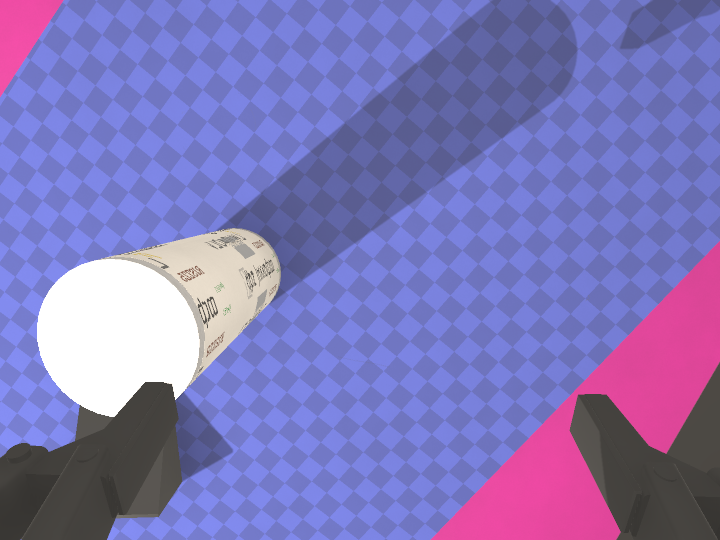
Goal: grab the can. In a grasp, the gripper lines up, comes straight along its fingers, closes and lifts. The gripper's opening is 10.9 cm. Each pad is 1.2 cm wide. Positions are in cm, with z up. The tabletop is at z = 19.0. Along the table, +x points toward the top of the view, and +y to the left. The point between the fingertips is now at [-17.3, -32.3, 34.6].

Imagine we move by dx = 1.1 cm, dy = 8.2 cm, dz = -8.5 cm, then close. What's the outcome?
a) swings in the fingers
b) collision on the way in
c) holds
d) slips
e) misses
c

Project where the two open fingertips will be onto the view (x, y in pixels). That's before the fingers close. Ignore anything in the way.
[73, 295] and [312, 300]

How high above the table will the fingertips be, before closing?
7.1 cm

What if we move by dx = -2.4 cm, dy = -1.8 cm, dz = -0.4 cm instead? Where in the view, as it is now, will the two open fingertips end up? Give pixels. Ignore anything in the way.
[249, 472] and [626, 485]

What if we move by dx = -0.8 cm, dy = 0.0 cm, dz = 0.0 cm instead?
[177, 427] and [571, 439]

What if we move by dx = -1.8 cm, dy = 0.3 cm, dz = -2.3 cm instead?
[198, 423] and [531, 433]

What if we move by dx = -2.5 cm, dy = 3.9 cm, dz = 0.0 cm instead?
[48, 479] and [426, 492]
